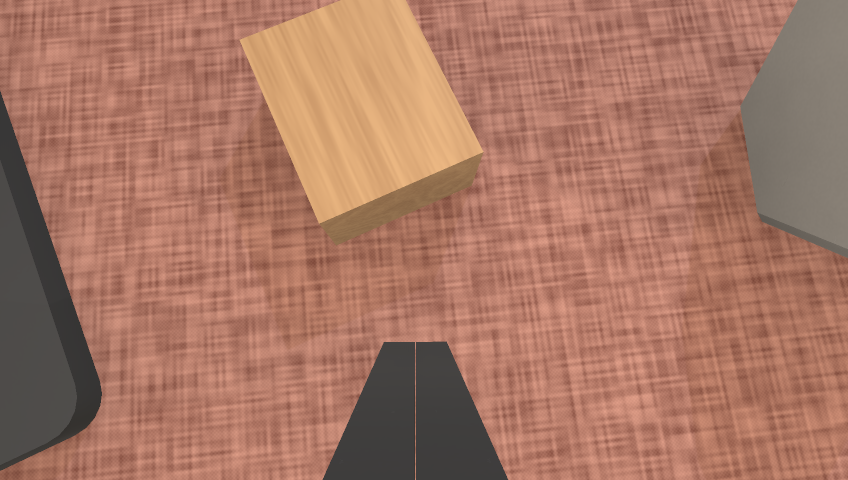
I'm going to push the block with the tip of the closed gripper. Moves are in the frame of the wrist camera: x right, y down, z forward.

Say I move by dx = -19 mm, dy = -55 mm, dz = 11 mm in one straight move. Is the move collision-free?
No
